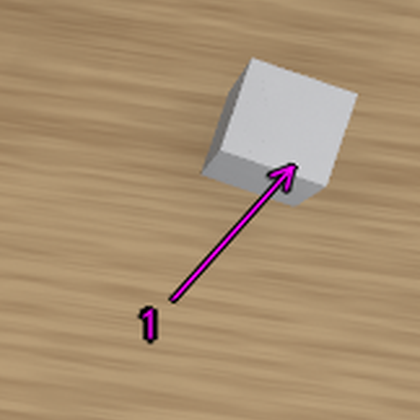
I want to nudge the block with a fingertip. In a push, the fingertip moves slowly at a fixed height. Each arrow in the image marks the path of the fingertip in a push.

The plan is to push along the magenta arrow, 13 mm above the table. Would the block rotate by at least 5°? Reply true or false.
true
